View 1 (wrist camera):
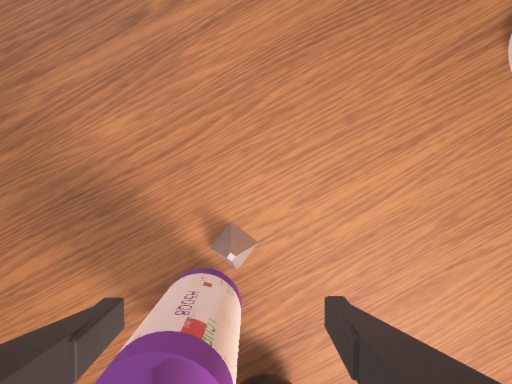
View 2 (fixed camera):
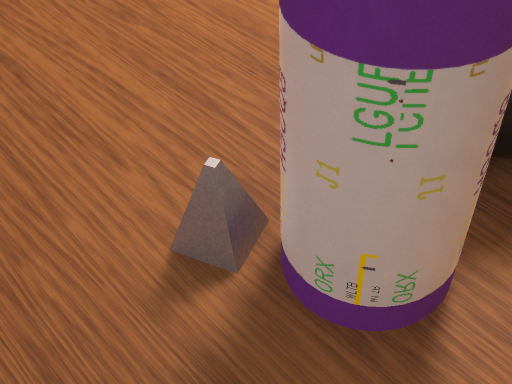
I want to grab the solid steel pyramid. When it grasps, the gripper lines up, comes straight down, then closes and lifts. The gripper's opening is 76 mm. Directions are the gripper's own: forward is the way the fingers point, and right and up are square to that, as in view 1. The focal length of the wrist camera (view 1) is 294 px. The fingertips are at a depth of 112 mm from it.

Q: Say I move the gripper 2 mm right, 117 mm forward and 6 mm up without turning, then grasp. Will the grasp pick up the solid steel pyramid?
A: No

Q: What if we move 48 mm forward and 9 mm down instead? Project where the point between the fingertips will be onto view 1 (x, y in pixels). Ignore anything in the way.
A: [232, 290]

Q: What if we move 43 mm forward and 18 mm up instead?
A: [232, 244]

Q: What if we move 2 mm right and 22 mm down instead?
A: [230, 369]

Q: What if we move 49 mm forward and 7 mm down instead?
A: [232, 286]

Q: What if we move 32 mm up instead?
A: [224, 228]

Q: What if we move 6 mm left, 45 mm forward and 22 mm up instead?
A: [221, 234]

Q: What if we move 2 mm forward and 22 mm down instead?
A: [226, 366]

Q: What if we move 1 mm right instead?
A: [228, 312]
